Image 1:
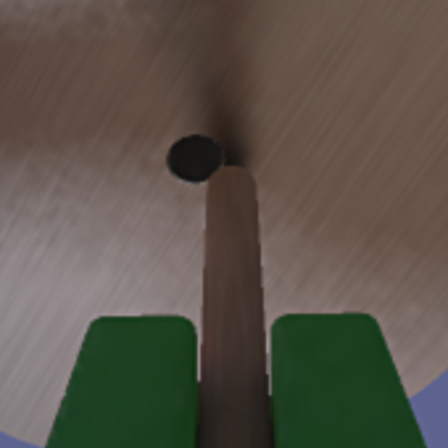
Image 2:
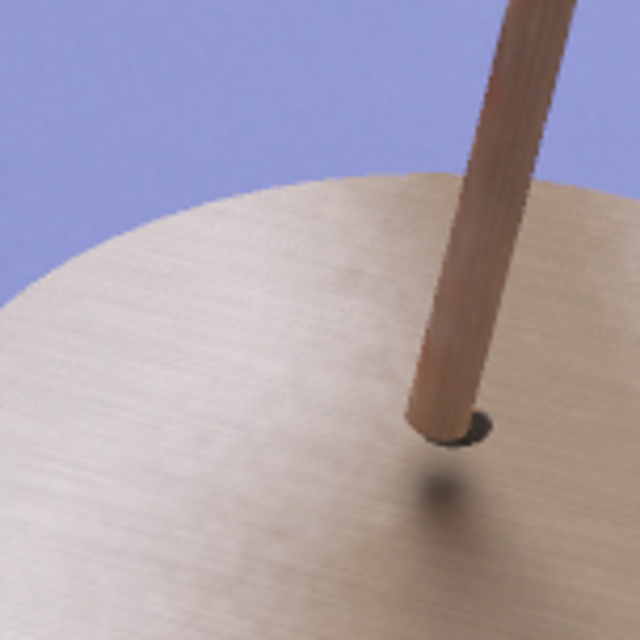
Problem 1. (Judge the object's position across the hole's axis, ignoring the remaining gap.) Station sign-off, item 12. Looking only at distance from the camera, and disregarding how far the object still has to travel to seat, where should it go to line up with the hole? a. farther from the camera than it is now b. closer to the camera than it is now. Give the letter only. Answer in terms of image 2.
a
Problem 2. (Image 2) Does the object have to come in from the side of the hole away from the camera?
No
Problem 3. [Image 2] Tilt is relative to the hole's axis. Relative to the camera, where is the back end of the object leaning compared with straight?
Away from the camera
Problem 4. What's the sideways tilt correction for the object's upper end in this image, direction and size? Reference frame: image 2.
Left, 14°
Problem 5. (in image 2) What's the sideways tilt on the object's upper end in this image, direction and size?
Right, 14°
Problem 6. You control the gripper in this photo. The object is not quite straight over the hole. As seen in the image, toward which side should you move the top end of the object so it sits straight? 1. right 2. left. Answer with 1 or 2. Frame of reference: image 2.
2
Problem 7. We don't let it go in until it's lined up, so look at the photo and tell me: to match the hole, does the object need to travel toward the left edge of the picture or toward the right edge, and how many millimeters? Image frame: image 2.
Toward the right edge, 1 mm
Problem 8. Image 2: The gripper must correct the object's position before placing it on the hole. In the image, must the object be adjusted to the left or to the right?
To the right
